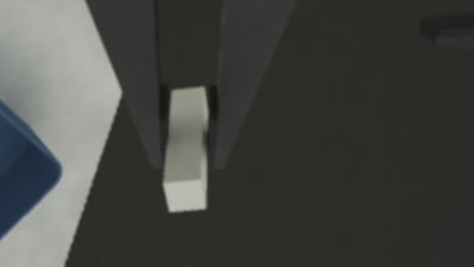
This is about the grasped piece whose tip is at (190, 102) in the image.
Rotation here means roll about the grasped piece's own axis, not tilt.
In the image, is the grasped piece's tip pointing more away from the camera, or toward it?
away
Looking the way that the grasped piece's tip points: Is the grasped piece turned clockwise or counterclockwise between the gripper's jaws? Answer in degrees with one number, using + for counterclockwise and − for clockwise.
9
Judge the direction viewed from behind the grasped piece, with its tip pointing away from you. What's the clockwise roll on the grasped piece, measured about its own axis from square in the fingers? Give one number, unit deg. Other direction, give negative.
-9
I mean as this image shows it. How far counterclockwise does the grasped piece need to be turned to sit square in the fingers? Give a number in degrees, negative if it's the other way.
-9
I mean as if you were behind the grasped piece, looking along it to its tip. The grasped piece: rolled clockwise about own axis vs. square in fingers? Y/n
no
